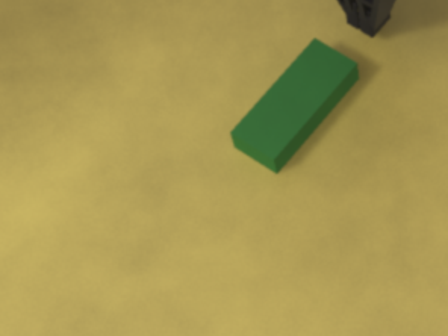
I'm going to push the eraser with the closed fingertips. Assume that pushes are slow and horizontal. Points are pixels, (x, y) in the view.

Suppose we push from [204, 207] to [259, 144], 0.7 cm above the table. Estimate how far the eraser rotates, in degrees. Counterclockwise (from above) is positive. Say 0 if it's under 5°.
0
